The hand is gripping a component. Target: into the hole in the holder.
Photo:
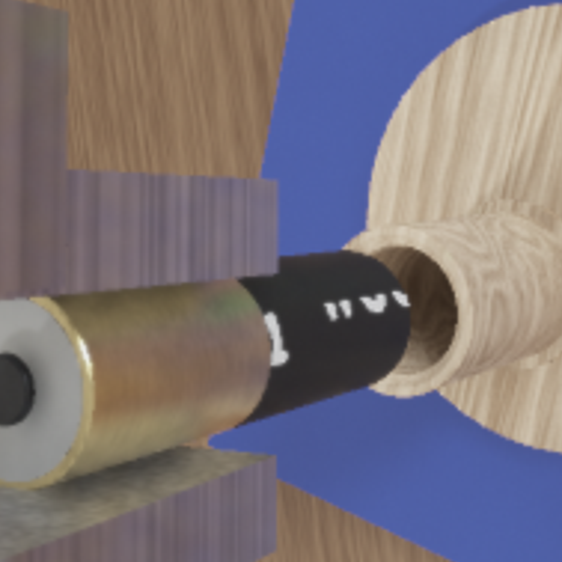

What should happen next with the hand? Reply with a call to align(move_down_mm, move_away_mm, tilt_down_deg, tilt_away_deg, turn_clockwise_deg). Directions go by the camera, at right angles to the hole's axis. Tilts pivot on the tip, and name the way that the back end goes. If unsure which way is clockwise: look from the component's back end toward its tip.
align(0.3, 5.1, 1, 5, 0)
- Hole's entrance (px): (393, 311)
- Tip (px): (348, 318)
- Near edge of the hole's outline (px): (450, 298)
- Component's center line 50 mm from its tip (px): (114, 366)
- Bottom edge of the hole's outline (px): (409, 375)
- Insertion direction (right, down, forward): [0.56, -0.02, 0.83]
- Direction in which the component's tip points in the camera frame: [0.50, 0.01, 0.87]
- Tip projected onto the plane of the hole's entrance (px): (422, 302)
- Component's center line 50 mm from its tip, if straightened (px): (85, 378)
